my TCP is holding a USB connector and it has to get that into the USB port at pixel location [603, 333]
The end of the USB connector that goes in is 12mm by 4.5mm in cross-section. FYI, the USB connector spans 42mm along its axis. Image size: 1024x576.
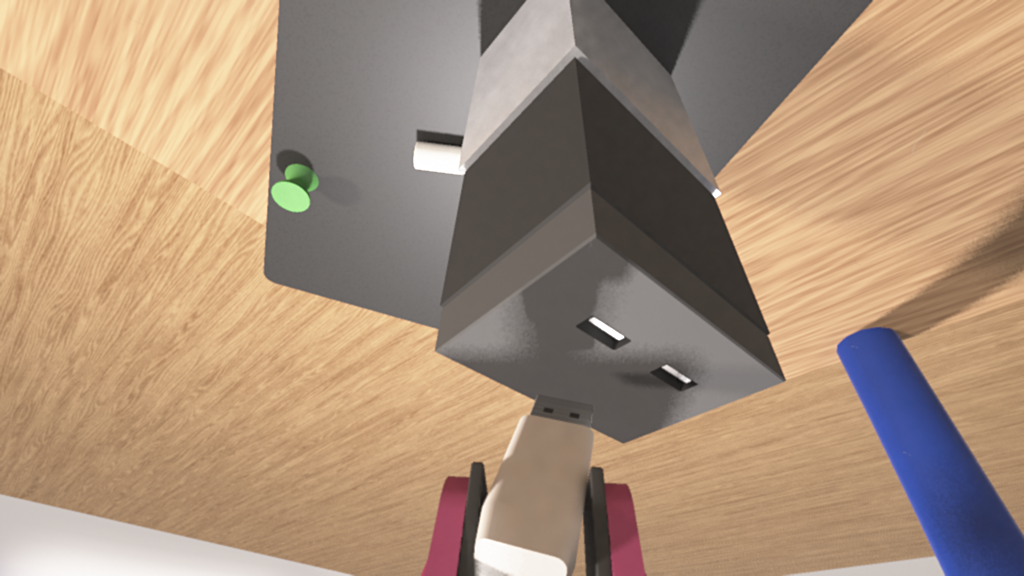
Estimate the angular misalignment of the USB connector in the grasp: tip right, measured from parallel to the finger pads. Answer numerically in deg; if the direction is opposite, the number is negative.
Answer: 11

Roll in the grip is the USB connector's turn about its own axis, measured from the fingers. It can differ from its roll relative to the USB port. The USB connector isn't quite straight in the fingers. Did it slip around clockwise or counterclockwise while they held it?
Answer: It slipped around clockwise, 4 degrees.

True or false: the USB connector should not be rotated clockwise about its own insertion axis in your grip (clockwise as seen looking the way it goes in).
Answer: True

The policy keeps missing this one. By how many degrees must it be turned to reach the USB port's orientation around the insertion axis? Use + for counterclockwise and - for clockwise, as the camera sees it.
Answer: -41°

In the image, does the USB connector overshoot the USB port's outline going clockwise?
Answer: No.

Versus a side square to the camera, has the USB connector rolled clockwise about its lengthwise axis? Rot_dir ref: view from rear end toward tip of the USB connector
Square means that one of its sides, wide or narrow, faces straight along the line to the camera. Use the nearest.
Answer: No

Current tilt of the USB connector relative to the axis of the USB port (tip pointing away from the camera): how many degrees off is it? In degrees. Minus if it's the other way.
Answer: 32

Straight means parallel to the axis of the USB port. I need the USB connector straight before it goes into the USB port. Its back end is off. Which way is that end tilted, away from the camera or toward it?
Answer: Toward the camera.

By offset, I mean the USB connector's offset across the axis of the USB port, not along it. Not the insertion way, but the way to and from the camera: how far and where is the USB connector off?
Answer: 10.5 mm too far from the camera

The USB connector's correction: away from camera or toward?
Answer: Toward the camera.

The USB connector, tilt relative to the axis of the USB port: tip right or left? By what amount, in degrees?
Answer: 8 degrees right

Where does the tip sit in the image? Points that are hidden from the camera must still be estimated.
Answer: (564, 408)

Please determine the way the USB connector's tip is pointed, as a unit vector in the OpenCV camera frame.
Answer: [0.24, -0.28, 0.93]

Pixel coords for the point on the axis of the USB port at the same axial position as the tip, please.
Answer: (609, 379)

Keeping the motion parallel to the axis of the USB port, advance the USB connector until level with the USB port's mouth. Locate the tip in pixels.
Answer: (562, 364)

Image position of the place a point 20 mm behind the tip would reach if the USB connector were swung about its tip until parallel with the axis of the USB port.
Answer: (568, 506)
